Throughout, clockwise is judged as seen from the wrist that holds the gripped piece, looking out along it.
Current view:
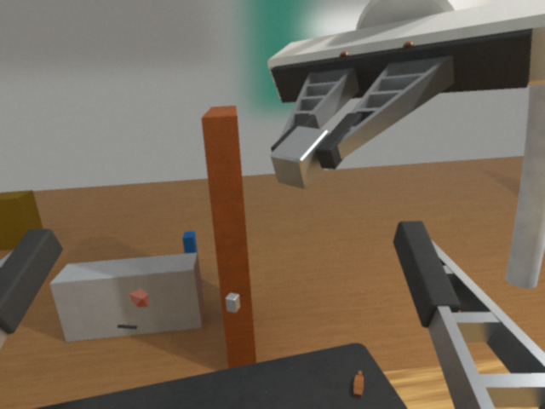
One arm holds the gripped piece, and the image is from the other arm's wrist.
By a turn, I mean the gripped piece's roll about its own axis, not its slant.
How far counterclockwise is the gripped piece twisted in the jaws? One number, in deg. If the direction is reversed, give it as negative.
8
